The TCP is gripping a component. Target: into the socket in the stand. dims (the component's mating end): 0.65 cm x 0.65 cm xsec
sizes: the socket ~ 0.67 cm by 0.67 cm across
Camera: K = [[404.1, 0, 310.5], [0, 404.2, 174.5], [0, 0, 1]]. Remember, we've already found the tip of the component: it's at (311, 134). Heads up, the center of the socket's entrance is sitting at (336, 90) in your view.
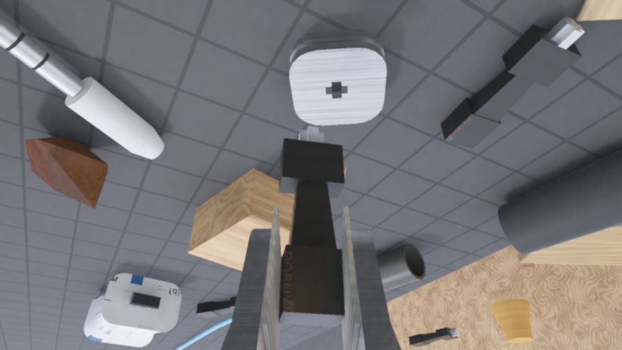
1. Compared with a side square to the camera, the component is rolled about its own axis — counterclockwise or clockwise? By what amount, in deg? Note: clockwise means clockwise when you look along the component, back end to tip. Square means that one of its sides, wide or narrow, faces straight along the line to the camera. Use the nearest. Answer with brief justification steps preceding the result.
Across its tip, its midline runs from (299, 133) to (322, 136)
Square to the camera, that would run from (299, 134) to (323, 134)
So it's rolled about 11° clockwise
Answer: clockwise, 11 degrees
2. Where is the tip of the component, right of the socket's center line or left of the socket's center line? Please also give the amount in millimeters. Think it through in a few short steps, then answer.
Tip at (311, 134), socket at (336, 90)
Gap along the axis ≈ 19.5 mm
Pushed straight in, it lands at (311, 85)
Its miss has a component of 25.5 px left
Scale that way ≈ 3.31 px/mm
Offset = 25.5 / 3.31 = 7.7 mm
Answer: left, 7.7 mm
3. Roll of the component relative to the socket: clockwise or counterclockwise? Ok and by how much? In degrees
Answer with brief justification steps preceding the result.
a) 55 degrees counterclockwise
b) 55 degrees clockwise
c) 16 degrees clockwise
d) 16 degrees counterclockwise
Across its tip, its midline runs from (299, 133) to (322, 136)
Matched to the socket, that would run from (299, 135) to (323, 134)
So it's rolled about 16° clockwise
Answer: c
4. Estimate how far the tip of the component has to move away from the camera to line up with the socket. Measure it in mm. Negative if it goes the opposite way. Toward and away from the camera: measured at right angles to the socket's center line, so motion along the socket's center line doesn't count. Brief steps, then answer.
Tip at (311, 134), socket at (336, 90)
Gap along the axis ≈ 19.5 mm
Pushed straight in, it lands at (311, 85)
Its miss has a component of 5.6 px towards the camera
Scale that way ≈ 2.51 px/mm
Offset = 5.6 / 2.51 = 2.2 mm
Answer: 2.2
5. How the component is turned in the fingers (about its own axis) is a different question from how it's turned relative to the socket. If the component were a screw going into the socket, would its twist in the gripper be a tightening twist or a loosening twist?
It would be a tightening twist of 11 degrees.
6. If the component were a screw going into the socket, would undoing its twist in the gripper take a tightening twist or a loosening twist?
It would take a loosening twist of 11 degrees.
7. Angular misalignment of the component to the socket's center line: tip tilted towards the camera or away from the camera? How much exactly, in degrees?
0 degrees
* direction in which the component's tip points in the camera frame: [0.00, -0.81, 0.58]
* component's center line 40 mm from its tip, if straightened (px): (311, 275)
